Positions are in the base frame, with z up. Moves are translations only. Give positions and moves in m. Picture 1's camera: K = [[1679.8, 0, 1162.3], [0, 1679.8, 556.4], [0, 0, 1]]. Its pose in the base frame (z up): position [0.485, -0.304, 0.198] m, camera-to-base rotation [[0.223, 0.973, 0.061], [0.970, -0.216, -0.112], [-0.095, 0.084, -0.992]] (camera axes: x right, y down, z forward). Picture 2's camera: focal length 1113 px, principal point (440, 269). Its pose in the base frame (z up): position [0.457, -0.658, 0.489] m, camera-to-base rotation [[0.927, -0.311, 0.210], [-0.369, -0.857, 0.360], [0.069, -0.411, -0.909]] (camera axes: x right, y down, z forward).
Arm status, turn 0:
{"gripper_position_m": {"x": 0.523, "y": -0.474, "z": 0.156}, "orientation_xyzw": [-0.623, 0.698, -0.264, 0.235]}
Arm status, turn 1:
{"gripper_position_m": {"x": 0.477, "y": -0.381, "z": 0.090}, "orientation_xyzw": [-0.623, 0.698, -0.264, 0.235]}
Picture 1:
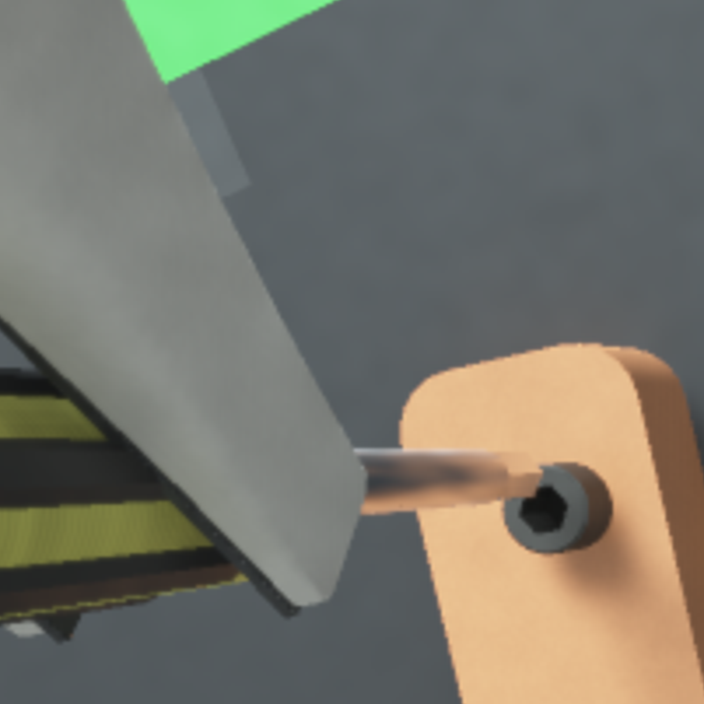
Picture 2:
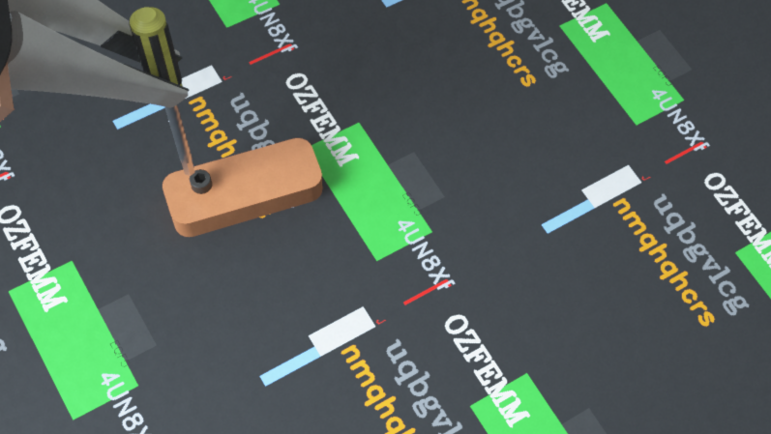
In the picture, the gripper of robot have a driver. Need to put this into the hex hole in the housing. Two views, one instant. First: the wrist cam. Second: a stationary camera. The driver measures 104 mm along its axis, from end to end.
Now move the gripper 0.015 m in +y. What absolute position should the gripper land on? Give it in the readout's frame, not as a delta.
{"x": 0.477, "y": -0.366, "z": 0.090}
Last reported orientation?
[-0.623, 0.698, -0.264, 0.235]
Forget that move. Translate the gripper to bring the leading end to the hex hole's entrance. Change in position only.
{"x": 0.004, "y": -0.001, "z": -0.006}
